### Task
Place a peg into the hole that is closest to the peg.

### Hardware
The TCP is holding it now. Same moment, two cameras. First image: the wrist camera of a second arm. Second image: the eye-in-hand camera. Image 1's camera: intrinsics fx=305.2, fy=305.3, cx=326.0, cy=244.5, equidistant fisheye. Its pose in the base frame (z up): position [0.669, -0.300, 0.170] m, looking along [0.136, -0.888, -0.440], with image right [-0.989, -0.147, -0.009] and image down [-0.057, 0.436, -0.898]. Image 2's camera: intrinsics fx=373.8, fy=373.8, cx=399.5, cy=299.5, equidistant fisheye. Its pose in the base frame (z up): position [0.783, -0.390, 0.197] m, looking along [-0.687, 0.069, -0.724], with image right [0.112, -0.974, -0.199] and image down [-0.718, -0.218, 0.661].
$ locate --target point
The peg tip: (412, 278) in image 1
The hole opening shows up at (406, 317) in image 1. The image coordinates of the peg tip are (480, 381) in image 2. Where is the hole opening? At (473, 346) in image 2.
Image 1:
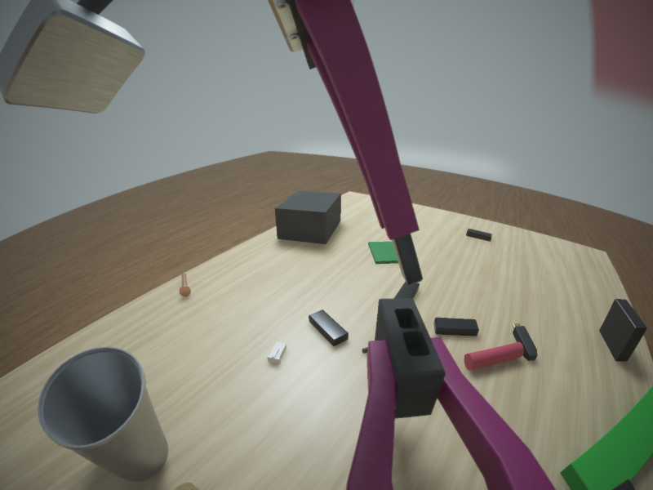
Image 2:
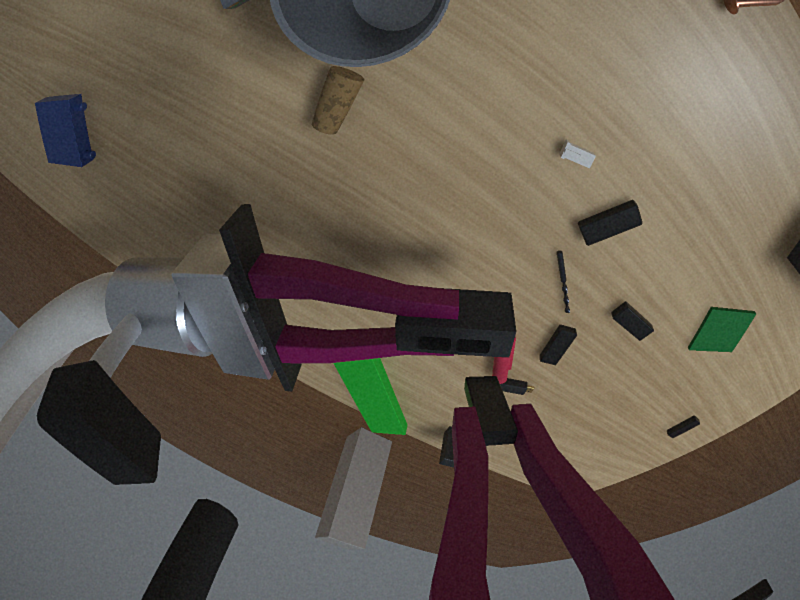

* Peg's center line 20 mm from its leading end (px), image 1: (401, 238)
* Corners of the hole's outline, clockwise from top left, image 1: (393, 308), (411, 308), (420, 327), (400, 328)
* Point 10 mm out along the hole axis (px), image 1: (409, 300)
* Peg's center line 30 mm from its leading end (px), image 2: (494, 425)
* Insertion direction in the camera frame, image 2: [0.13, -0.67, 0.73]
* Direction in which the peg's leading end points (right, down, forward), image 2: [-0.01, -0.39, 0.92]
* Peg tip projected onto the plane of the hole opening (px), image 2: (479, 348)
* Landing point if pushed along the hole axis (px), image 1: (407, 314)
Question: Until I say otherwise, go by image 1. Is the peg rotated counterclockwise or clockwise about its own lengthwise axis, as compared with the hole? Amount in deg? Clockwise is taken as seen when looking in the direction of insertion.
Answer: Clockwise, 1°
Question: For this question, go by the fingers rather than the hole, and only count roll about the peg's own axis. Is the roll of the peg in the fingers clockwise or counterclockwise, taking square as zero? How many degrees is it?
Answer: 0°
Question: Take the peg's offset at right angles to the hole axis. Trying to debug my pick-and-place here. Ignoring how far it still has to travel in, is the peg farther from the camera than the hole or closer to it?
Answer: Farther
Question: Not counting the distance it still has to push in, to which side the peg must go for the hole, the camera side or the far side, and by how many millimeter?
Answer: To the camera side, 3 mm.
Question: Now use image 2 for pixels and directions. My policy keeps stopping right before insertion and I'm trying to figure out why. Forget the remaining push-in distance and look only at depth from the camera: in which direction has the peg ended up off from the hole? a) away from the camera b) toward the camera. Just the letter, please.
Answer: a
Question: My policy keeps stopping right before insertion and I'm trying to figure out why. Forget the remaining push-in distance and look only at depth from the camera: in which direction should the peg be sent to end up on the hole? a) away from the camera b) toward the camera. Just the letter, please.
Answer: b
